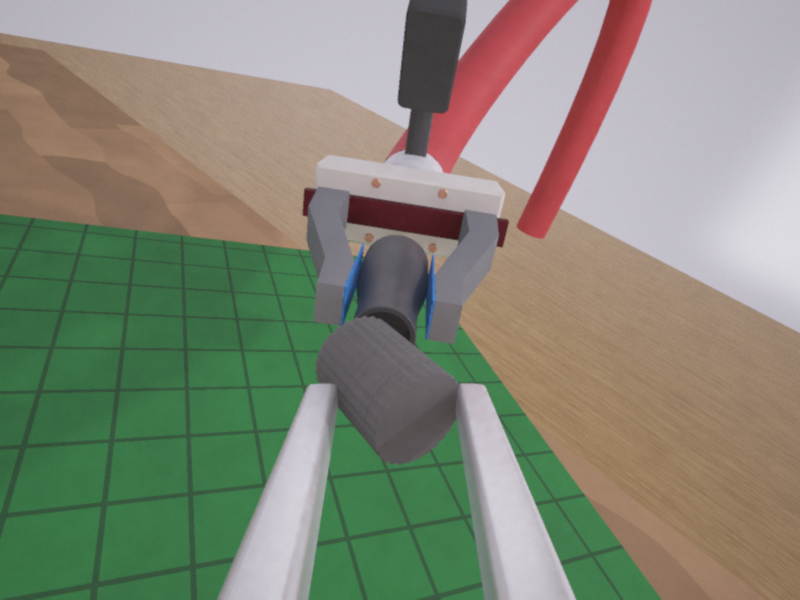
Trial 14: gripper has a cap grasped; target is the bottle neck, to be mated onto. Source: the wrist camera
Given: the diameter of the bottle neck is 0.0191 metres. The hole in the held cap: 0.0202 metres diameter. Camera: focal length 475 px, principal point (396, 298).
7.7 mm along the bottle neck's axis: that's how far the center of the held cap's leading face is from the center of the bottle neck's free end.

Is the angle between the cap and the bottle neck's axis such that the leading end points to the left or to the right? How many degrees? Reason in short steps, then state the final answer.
Leading end at (356, 356)
20 mm back along its center line: (397, 397)
If it were straight, that would be at (344, 401)
The difference has a component of 51.0 px to the right
At about 4.19 px/mm, that's 51.0 / 4.19 = 12.2 mm
Its rear end leans asin(12.2 / 20) = 38° that way, so its leading end points to the left
Answer: 38° left
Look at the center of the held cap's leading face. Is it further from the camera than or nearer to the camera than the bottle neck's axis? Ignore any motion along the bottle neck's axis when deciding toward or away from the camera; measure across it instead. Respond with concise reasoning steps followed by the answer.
Leading end at (356, 356), bottle neck at (382, 336)
Gap along the axis ≈ 7.7 mm
Pushed straight on, it lands at (359, 342)
Its miss has a component of 11.3 px further from the camera
Scale that way ≈ 3.03 px/mm
Offset = 11.3 / 3.03 = 3.7 mm
Answer: further
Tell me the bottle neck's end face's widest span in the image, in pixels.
67
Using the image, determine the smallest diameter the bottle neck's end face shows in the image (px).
58
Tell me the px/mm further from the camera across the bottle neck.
3.1
